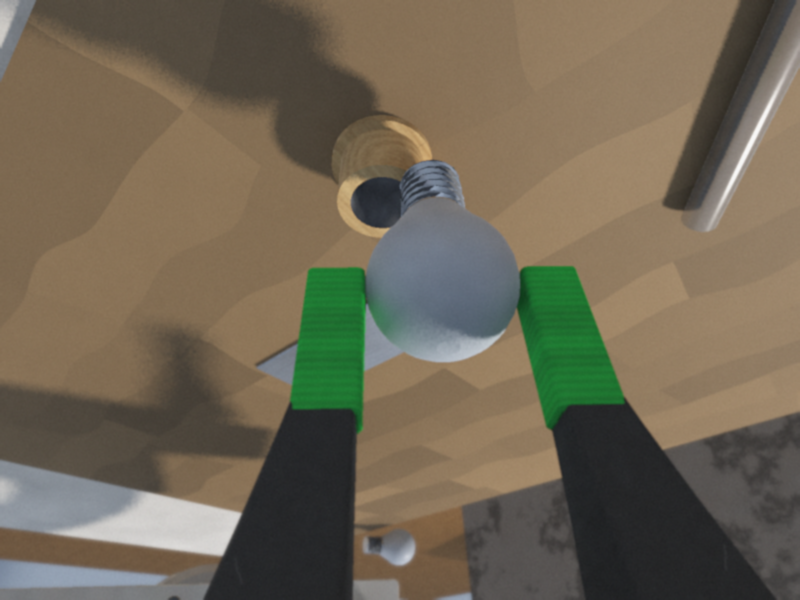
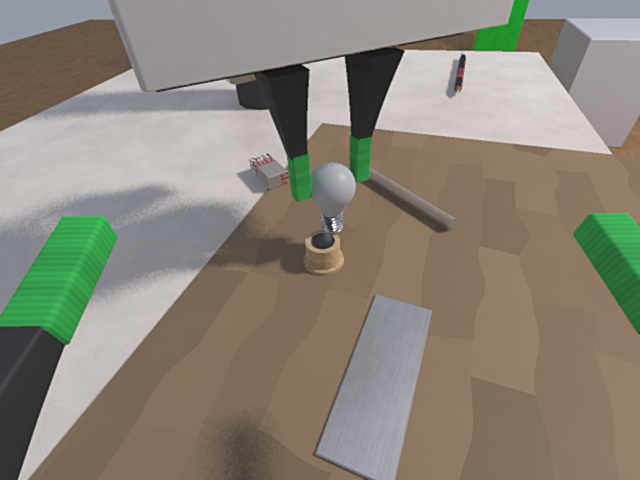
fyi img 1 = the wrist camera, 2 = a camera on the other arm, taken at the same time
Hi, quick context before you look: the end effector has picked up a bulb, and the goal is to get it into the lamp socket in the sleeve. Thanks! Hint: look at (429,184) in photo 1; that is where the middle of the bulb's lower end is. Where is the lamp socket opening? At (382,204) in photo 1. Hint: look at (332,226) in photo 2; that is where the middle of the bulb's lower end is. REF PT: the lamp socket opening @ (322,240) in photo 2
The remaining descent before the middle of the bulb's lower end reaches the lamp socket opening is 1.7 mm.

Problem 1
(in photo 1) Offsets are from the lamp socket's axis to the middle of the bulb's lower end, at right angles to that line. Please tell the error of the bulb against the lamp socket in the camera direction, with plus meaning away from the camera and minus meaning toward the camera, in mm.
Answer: -5.3 mm
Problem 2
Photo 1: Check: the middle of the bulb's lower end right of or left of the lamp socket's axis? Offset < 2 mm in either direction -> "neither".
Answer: right
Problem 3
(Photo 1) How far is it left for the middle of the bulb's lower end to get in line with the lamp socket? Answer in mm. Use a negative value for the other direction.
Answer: 9.7
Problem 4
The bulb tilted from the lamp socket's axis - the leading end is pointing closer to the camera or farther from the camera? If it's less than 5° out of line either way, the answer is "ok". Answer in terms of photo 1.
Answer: ok
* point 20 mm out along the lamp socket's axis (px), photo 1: (382,274)
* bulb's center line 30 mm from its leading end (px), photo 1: (443,302)
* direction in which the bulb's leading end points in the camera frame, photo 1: [-0.03, -0.76, 0.64]
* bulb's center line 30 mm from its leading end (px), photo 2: (331,180)
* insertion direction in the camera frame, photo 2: [0.04, 0.74, 0.67]
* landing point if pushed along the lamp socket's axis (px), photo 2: (332,229)
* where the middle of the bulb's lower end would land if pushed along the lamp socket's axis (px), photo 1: (429,179)
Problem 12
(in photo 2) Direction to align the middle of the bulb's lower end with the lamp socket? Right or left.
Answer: left
